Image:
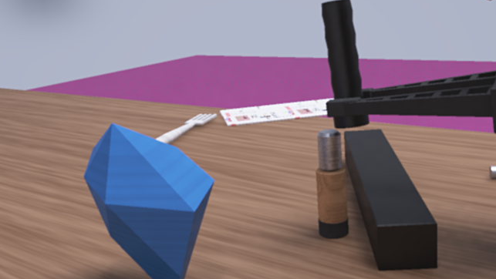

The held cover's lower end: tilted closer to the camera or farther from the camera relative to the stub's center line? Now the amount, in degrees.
7° closer

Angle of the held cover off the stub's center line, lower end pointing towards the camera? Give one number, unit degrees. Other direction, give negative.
+7

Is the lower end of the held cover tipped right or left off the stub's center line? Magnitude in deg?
5° right

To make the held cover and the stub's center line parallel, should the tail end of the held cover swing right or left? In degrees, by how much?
5° right

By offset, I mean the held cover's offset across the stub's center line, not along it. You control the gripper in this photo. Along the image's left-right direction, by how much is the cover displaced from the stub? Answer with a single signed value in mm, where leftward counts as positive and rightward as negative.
-12.1 mm

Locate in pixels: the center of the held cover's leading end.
(351, 125)

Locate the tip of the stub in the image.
(328, 131)

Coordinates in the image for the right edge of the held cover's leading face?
(369, 123)

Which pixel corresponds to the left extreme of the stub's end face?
(319, 131)

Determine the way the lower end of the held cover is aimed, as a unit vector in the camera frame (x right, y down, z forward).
[0.15, 0.98, 0.11]

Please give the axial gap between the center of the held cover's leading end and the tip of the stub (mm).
2.4

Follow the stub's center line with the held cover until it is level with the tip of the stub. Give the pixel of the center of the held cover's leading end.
(352, 130)
